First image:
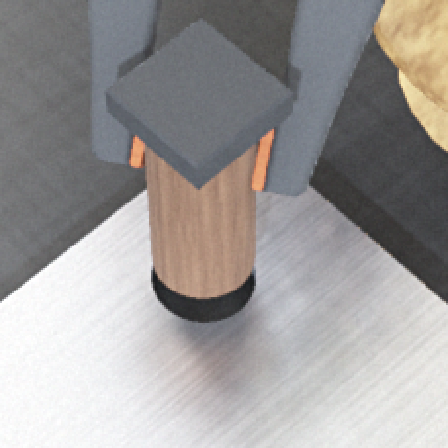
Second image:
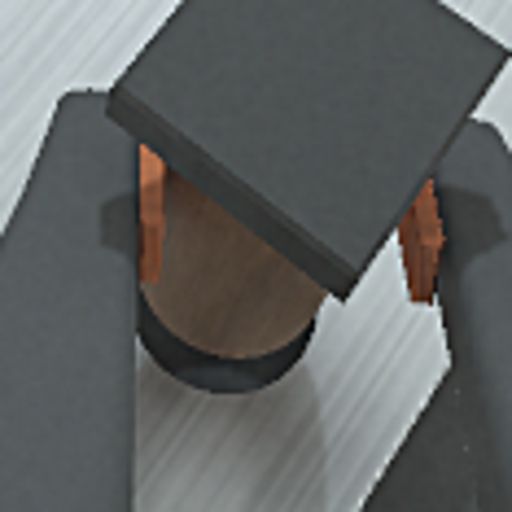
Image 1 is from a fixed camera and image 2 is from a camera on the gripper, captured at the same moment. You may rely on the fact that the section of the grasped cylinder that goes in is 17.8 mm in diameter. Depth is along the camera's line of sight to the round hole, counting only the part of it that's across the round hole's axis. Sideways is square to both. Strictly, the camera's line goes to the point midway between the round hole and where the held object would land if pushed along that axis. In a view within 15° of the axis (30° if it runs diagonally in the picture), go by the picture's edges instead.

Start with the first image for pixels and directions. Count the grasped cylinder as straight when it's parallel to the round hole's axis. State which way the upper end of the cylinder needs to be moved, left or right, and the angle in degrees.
Right, 2 degrees
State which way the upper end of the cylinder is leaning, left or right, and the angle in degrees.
Left, 2 degrees
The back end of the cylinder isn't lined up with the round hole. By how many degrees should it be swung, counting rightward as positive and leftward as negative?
+2°
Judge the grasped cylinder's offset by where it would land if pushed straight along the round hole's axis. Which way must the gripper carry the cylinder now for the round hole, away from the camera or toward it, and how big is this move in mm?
Away from the camera, 0.9 mm.
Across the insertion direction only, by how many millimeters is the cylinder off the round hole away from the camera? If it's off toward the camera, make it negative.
-0.9 mm
